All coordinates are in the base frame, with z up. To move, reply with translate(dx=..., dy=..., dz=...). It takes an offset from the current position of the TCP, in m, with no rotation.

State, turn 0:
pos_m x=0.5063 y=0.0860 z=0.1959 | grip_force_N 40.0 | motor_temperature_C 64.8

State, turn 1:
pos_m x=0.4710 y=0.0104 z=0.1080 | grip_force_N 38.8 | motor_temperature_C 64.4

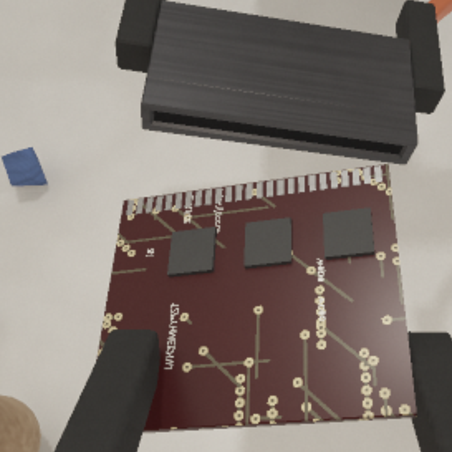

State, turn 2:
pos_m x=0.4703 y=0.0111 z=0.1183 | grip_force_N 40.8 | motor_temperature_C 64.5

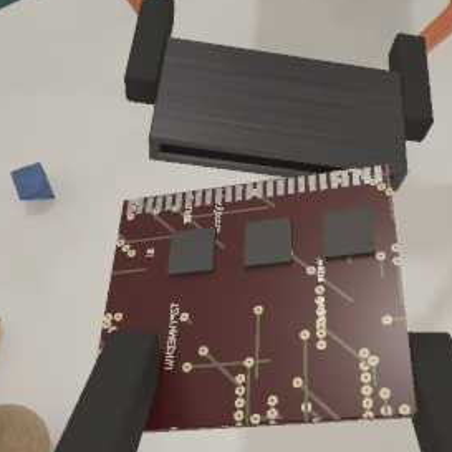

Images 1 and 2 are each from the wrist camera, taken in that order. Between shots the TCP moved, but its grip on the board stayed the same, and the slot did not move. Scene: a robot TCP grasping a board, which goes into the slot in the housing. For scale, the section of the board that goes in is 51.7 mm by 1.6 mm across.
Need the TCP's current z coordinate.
0.1183
